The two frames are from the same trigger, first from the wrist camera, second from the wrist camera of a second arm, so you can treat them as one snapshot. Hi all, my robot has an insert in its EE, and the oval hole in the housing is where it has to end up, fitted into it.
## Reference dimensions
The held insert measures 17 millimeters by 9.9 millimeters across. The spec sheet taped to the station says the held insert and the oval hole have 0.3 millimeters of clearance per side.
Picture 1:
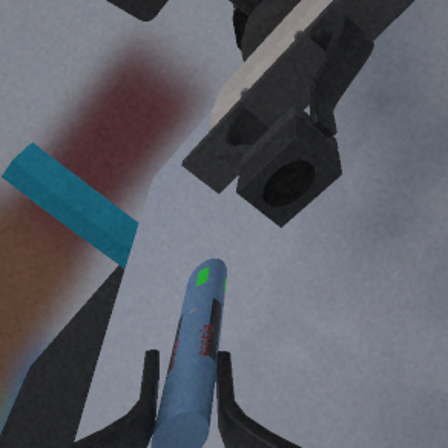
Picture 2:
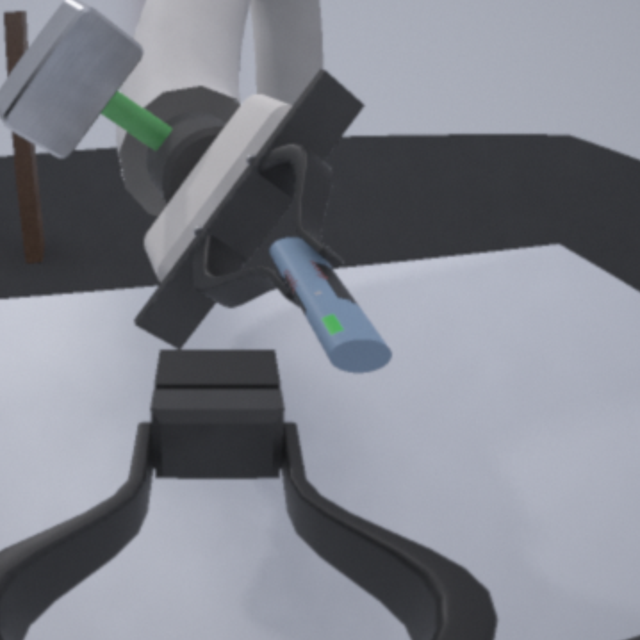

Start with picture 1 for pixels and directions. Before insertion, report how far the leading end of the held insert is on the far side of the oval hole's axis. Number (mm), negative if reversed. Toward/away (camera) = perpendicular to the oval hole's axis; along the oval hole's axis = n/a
+28.8
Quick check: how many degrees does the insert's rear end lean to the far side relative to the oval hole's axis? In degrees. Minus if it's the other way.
-9.7
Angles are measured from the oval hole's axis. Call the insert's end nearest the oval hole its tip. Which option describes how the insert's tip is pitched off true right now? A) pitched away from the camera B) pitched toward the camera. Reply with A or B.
A
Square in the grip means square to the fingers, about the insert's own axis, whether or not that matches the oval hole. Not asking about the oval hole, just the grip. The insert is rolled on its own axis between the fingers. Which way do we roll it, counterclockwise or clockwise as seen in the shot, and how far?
Counterclockwise, 25.9°
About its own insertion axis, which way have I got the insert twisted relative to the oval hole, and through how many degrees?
Counterclockwise, through 12.3 degrees.
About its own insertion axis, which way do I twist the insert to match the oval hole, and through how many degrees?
Clockwise, through 12.3 degrees.
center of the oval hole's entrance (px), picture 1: (288, 184)
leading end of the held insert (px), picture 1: (206, 281)
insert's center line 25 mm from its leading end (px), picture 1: (197, 333)
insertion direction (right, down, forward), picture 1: [0.16, -0.53, 0.83]
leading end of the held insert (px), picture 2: (361, 356)
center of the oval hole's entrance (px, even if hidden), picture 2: (217, 382)
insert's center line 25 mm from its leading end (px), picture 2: (329, 305)
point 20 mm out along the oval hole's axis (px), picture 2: (217, 338)
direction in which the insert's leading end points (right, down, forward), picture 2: [0.16, 0.40, -0.90]
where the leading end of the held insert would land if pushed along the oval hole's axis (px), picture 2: (371, 382)
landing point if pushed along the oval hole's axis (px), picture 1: (211, 257)
